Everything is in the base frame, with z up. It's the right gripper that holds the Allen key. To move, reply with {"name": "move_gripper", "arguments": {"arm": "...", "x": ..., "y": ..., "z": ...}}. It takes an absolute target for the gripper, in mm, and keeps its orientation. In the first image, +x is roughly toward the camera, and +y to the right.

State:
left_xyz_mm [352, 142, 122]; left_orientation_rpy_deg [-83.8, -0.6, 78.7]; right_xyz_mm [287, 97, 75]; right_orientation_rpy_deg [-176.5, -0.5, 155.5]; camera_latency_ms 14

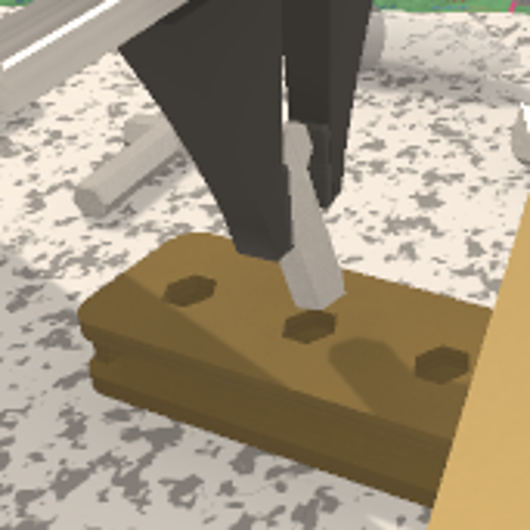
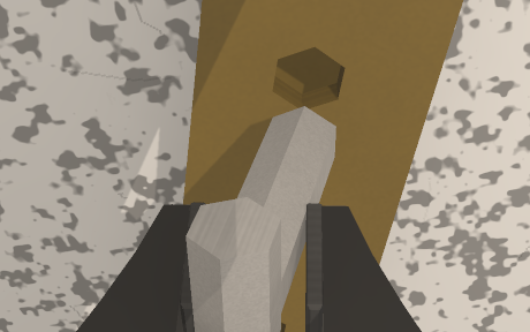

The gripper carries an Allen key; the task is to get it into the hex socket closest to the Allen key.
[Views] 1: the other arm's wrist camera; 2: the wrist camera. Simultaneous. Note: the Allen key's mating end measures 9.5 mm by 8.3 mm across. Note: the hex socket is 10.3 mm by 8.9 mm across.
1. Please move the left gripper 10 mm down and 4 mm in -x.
{"name": "move_gripper", "arguments": {"arm": "left", "x": 348, "y": 142, "z": 112}}

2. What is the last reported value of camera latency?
14 ms

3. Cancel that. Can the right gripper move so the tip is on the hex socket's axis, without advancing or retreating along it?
{"name": "move_gripper", "arguments": {"arm": "right", "x": 285, "y": 94, "z": 75}}
